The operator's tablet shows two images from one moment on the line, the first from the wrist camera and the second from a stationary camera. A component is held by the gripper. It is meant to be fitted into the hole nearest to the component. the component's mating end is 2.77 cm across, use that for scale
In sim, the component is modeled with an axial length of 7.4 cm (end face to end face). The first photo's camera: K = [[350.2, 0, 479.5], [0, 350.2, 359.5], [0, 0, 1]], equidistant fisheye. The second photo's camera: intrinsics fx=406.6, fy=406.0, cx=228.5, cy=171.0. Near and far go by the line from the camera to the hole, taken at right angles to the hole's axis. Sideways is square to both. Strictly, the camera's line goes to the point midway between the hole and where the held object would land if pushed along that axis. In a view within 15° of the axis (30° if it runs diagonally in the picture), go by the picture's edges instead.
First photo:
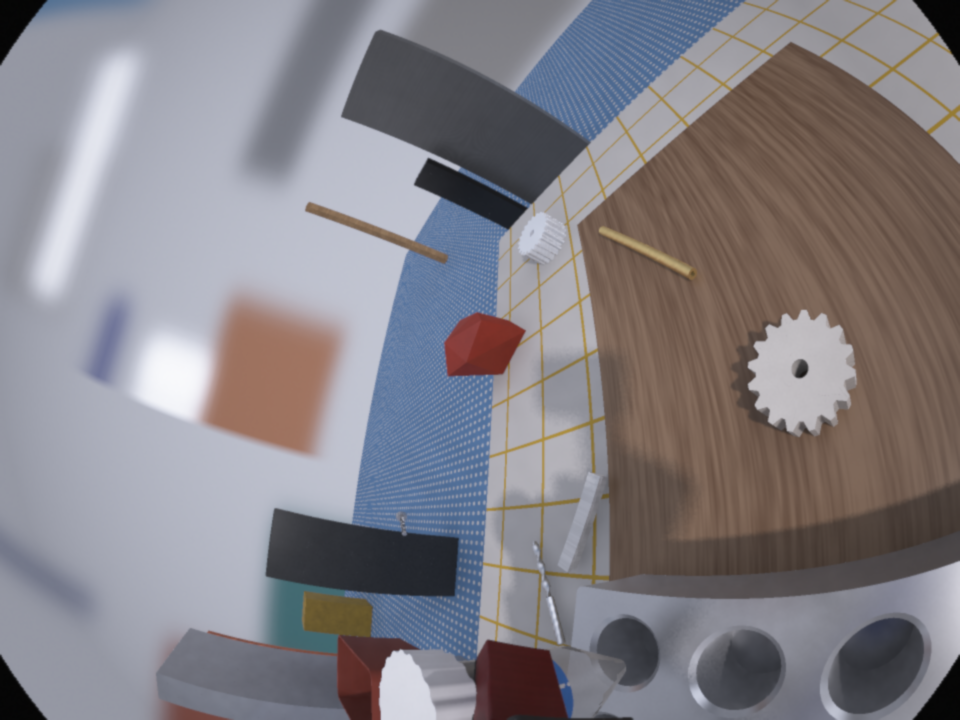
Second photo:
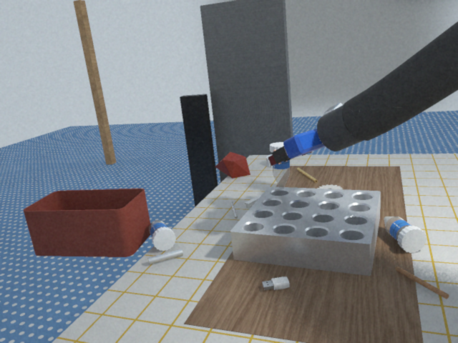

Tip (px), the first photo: [617, 667]
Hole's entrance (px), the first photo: [622, 654]
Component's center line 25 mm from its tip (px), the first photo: [566, 686]
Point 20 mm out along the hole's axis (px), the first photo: [584, 668]
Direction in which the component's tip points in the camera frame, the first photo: [0.84, 0.33, 0.43]
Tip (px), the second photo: [281, 188]
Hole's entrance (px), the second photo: [279, 192]
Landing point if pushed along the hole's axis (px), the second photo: [282, 192]
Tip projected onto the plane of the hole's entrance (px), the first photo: [631, 661]
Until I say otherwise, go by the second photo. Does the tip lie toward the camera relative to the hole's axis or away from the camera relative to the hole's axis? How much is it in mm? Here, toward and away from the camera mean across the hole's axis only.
3 mm toward
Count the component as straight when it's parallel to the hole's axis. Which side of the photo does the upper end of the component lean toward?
The right.
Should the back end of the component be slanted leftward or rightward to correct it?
It should be slanted leftward.
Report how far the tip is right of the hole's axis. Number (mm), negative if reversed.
+4
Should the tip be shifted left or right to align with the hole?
Left
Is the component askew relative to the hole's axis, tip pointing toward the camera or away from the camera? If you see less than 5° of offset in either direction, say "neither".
neither
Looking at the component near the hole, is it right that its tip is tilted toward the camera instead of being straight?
Yes
